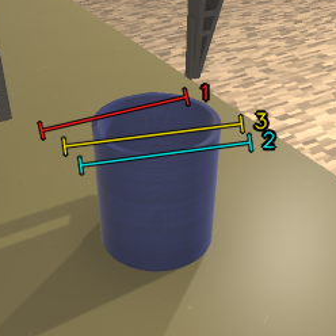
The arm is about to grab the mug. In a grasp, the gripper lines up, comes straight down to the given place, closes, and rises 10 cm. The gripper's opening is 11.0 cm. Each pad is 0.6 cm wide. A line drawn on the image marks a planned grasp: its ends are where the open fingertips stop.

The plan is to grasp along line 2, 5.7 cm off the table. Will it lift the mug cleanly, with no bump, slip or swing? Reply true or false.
true
